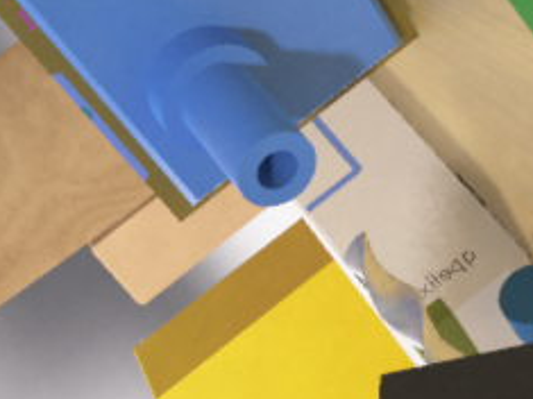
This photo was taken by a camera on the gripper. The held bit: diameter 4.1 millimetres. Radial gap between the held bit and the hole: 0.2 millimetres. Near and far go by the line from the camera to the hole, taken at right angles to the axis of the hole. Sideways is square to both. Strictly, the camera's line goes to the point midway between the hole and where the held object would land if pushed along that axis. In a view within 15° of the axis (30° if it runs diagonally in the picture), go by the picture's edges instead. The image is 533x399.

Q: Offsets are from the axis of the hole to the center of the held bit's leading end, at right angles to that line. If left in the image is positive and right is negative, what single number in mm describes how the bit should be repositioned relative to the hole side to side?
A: +0.8 mm
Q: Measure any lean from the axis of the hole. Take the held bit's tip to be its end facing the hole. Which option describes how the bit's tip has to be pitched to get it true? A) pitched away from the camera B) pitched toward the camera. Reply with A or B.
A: A
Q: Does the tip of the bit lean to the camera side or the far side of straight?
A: It leans to the camera side, by 6.9°.
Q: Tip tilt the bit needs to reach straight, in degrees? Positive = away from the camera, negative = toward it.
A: +6.9°
